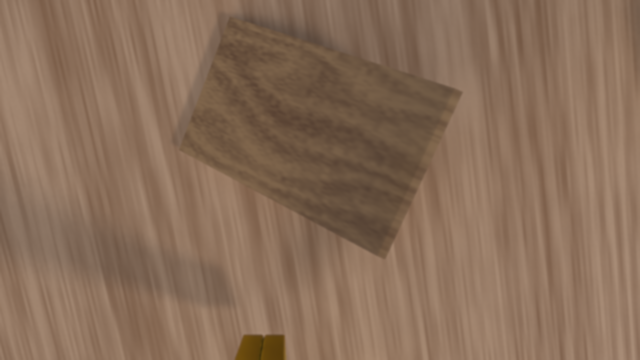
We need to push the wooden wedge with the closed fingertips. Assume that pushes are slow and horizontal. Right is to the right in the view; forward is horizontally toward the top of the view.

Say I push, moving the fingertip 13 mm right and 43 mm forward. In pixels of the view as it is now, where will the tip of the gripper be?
(311, 197)

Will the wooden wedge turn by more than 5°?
No.
